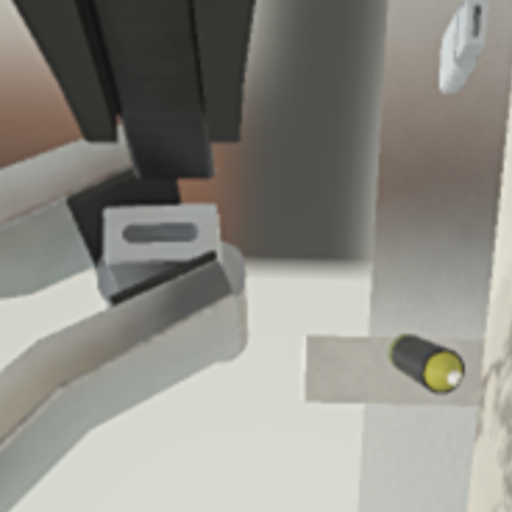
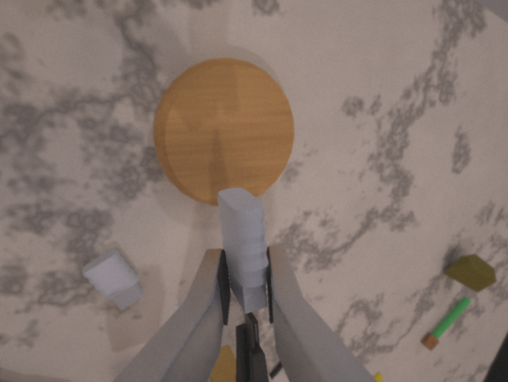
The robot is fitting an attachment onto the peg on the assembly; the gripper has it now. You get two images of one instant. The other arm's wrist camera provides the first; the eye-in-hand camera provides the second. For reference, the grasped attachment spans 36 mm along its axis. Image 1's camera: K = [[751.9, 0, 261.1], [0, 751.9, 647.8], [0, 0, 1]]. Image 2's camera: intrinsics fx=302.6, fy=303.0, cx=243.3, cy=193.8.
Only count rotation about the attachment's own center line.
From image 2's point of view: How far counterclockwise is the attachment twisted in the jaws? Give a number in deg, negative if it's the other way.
22
